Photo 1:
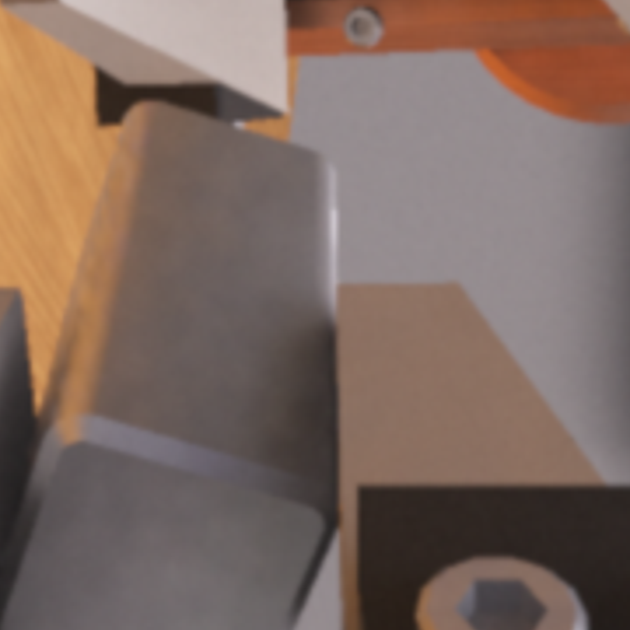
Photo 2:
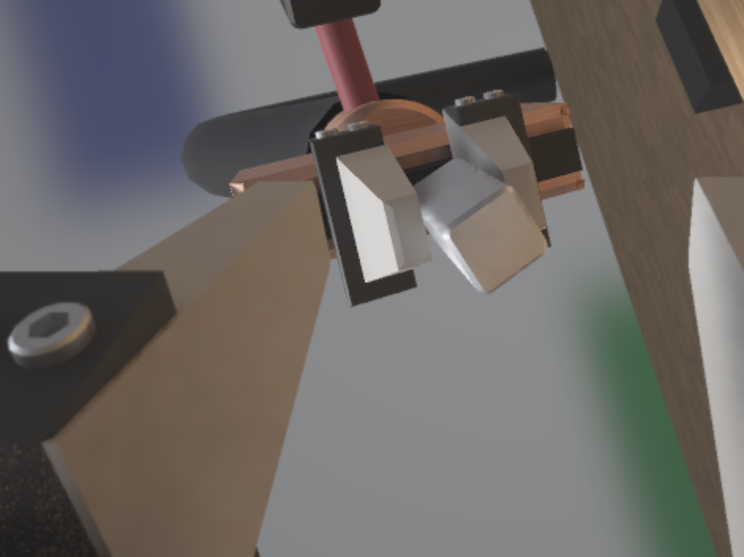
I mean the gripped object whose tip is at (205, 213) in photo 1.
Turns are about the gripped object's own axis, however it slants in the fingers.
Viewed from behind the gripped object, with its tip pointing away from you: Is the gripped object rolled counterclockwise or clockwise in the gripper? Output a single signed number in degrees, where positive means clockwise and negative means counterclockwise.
20

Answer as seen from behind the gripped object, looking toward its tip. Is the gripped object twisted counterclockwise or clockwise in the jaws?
Clockwise

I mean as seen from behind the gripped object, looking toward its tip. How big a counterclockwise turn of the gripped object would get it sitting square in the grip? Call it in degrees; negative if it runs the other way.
20

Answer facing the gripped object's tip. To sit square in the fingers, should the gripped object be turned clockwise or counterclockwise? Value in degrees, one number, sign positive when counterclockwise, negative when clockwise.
-20
